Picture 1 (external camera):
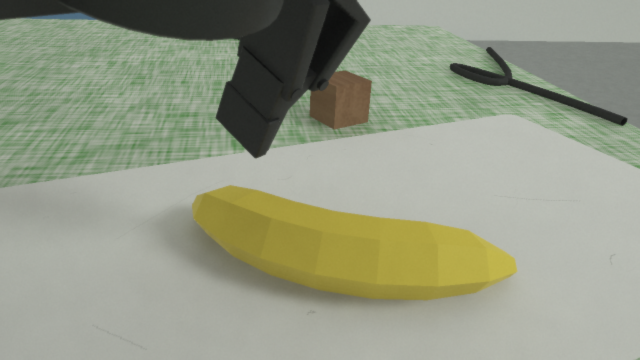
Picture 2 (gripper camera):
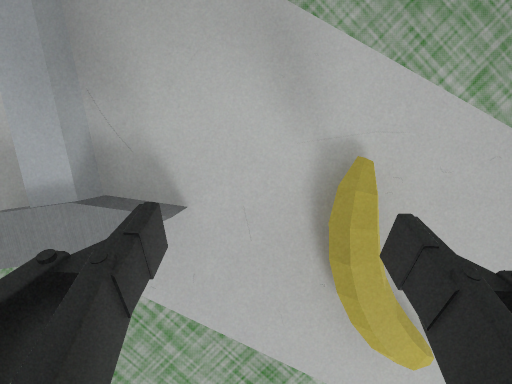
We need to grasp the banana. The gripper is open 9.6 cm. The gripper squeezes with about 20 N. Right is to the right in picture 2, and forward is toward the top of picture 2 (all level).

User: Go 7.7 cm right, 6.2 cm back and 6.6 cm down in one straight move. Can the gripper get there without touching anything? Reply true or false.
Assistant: false
